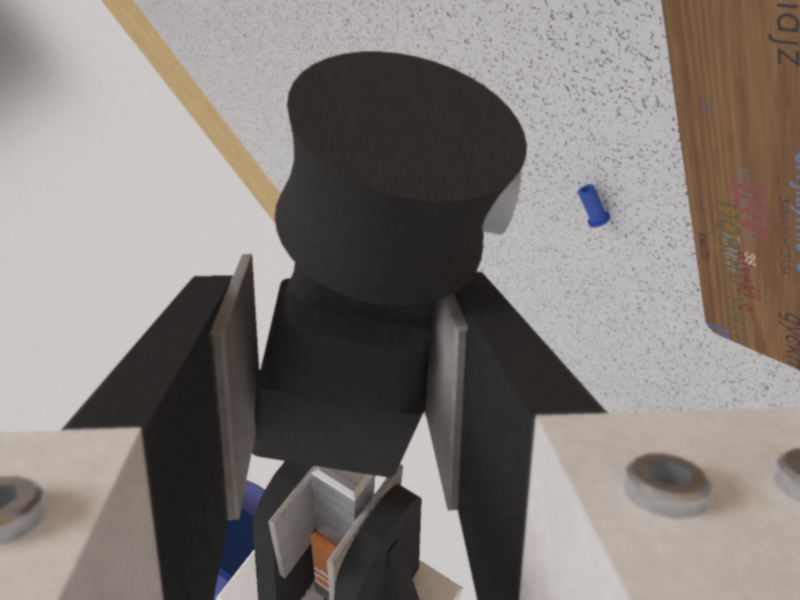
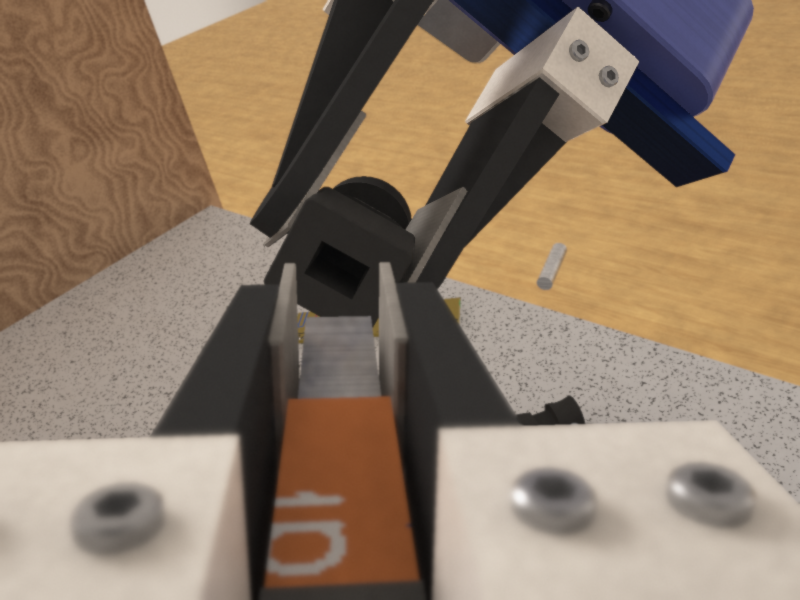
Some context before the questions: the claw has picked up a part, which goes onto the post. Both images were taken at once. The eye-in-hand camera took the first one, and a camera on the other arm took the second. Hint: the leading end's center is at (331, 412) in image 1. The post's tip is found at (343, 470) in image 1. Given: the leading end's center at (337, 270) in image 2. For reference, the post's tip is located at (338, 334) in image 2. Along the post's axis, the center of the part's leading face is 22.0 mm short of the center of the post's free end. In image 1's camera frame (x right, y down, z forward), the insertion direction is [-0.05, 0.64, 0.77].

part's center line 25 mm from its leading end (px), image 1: (360, 305)
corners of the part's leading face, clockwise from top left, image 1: (271, 351), (403, 374), (395, 480), (248, 456)
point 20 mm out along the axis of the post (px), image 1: (342, 408)
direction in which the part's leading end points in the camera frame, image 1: [-0.21, 0.62, 0.75]
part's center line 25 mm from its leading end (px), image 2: (353, 242)
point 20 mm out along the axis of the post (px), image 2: (338, 288)
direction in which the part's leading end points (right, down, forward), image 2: [-0.05, 0.26, -0.96]
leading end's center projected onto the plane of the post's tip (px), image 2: (337, 318)
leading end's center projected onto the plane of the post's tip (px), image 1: (333, 481)

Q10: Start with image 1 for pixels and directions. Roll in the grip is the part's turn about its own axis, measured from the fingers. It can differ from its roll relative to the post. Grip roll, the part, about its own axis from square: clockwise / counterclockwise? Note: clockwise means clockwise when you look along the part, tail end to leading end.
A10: clockwise

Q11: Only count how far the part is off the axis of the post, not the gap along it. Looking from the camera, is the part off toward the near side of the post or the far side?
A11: Near side

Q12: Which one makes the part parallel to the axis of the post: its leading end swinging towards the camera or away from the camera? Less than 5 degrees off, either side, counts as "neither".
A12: neither

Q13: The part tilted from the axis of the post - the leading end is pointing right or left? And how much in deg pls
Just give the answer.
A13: 9 degrees left

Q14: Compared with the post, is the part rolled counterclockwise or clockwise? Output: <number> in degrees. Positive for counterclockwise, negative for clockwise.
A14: 29
